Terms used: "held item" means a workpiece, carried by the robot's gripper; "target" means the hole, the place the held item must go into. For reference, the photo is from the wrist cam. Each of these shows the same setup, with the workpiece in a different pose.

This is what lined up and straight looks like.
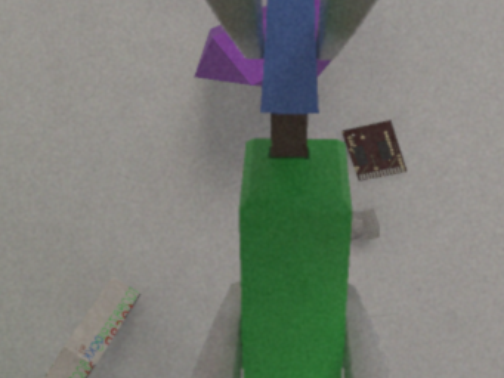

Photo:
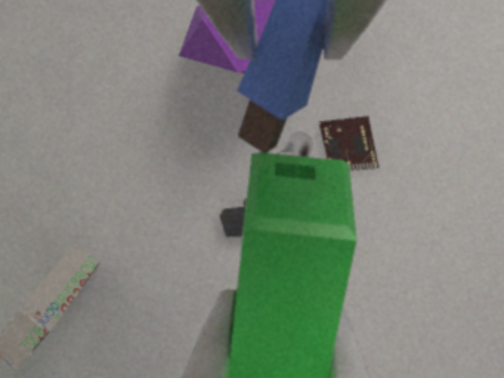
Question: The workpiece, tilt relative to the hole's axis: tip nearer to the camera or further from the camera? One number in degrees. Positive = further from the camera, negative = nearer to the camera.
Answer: 3
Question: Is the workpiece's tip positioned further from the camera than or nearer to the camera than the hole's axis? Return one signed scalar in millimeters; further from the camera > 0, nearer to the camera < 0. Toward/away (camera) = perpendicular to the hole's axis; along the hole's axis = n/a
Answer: 3.1
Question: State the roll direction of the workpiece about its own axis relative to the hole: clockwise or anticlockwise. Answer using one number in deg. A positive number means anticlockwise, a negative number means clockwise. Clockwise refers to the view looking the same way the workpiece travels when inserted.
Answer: -31
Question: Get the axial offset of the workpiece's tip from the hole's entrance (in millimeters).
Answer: 3.3

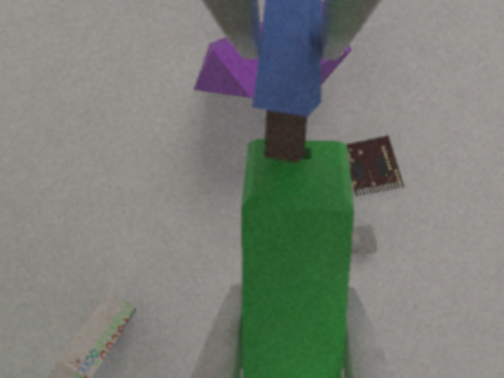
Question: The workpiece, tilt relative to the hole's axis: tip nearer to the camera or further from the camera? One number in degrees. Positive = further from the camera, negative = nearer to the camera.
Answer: -5
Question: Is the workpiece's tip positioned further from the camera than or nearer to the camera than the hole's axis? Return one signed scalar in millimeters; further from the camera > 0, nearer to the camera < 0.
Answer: -3.2
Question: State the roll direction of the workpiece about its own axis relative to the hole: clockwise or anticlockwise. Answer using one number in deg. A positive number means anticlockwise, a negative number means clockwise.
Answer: -18
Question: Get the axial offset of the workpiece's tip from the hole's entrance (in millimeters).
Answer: 0.9

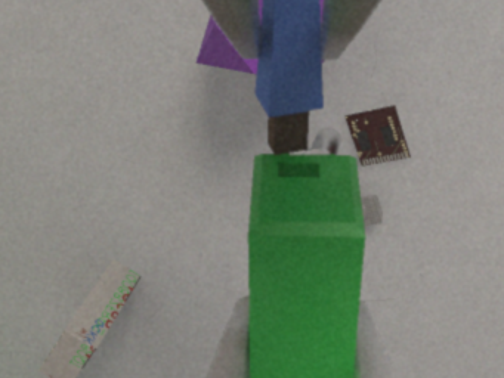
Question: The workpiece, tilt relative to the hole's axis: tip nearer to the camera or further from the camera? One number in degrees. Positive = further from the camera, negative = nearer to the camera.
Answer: 2
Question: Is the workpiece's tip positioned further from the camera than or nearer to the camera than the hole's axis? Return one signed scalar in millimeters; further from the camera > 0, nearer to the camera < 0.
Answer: 7.4
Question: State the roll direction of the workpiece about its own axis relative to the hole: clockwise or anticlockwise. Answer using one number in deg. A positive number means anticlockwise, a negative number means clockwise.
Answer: 19
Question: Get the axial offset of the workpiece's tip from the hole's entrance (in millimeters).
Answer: 0.3

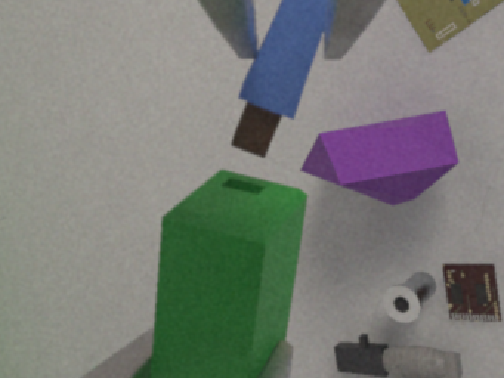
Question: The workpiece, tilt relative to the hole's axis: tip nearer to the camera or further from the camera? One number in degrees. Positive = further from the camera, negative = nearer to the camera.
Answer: 5
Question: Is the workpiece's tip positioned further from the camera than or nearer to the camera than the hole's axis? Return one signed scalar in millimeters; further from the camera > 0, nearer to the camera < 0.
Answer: -1.3
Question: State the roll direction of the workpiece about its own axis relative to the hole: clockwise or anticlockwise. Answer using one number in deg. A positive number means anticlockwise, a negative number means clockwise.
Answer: 16
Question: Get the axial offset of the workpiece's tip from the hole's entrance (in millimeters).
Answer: 8.3

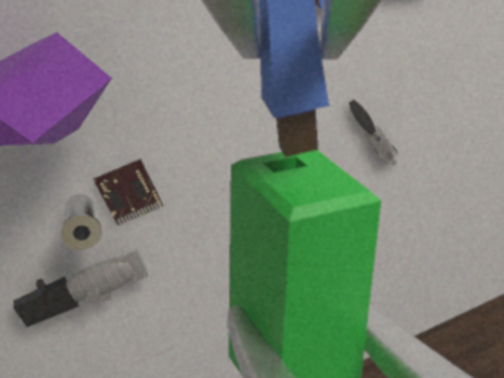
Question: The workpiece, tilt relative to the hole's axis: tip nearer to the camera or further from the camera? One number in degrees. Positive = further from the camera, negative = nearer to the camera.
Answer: 7
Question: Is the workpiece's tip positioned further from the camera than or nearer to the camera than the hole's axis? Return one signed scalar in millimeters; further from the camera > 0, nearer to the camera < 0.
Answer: -3.9
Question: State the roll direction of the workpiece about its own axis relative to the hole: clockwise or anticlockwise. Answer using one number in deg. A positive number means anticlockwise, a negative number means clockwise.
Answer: -12
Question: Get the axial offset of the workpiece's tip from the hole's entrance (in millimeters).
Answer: 5.2

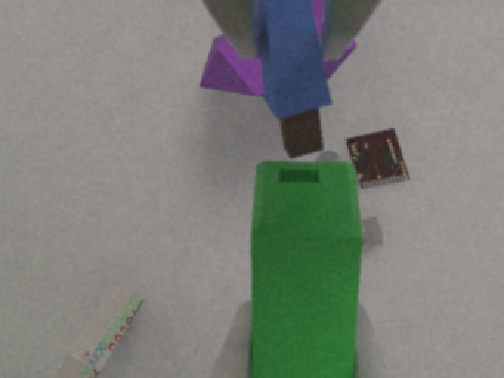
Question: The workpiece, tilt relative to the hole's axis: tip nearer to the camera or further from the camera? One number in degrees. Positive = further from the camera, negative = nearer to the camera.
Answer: 1
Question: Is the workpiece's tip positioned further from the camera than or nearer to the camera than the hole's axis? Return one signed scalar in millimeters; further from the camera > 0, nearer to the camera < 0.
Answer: 1.0
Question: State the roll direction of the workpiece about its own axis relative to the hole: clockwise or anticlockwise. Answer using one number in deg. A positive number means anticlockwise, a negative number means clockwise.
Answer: 17
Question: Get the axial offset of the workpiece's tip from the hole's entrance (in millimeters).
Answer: 5.1

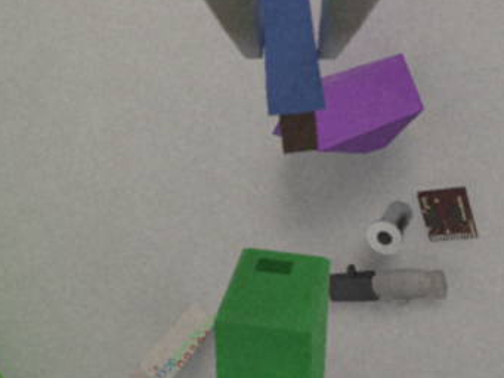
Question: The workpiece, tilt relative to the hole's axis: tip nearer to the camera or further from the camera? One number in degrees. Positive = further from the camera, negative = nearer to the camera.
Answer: 6
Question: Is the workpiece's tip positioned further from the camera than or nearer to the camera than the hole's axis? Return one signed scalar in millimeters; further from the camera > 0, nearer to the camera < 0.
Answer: -1.8
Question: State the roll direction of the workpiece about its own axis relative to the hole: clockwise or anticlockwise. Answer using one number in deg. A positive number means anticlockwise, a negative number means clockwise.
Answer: 15
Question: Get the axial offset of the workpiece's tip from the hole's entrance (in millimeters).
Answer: 29.4
